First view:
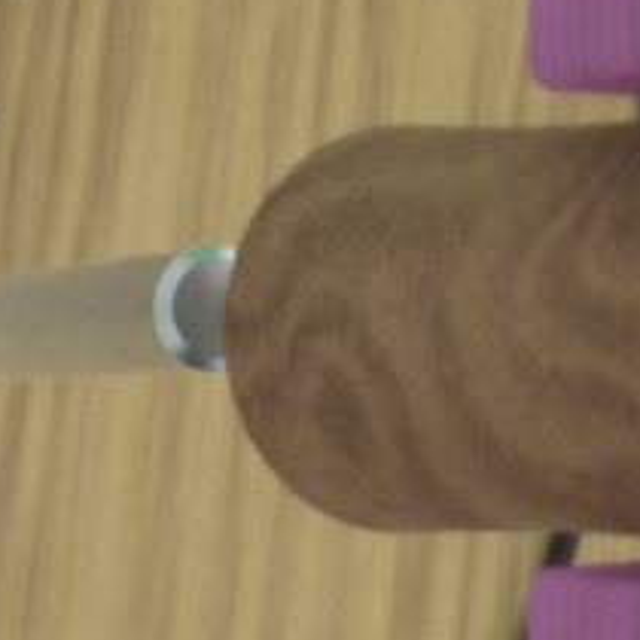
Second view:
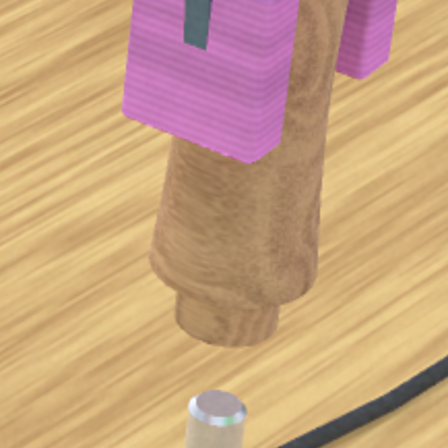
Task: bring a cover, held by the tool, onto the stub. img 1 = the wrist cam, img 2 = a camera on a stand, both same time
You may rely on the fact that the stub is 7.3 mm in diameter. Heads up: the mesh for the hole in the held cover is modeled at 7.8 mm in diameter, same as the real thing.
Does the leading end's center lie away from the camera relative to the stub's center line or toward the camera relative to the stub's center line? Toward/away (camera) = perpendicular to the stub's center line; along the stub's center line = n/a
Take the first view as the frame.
away
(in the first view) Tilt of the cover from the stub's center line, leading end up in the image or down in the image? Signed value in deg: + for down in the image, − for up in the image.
-2
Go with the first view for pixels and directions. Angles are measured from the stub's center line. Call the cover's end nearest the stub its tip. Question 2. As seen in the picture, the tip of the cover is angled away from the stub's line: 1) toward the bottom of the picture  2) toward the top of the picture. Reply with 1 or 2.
2
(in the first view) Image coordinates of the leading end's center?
[331, 328]
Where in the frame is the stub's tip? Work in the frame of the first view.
[219, 307]
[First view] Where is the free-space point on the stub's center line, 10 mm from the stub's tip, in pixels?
[300, 300]
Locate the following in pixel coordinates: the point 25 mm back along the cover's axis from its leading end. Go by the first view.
[600, 327]
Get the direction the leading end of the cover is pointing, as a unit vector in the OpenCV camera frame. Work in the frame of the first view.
[-0.60, 0.05, 0.80]
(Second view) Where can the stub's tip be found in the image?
[218, 403]
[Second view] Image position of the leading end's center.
[225, 320]
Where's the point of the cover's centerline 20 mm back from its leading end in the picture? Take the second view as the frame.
[243, 179]
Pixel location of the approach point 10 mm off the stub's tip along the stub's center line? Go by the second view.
[226, 337]
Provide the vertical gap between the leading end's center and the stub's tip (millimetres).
11 mm
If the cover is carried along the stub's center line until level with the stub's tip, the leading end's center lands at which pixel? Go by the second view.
[216, 394]
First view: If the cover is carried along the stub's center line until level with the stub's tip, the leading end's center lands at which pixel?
[238, 334]
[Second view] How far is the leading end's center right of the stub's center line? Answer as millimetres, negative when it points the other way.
0
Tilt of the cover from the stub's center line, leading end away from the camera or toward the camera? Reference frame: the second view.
toward
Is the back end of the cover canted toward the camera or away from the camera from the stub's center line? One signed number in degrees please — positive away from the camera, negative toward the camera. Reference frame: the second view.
2
